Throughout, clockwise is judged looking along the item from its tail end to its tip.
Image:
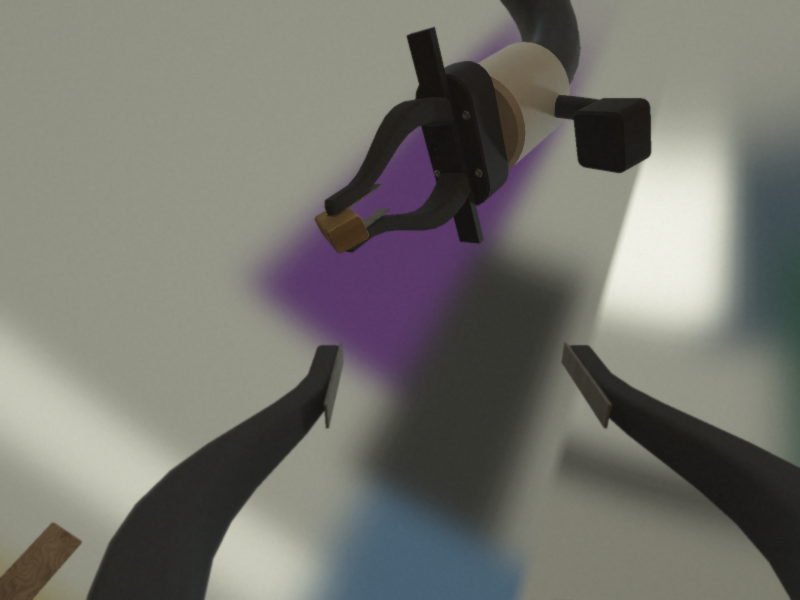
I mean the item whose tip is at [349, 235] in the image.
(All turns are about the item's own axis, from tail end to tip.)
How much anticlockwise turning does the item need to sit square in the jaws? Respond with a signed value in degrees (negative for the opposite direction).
5.0

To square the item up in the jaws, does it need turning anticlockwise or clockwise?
anticlockwise
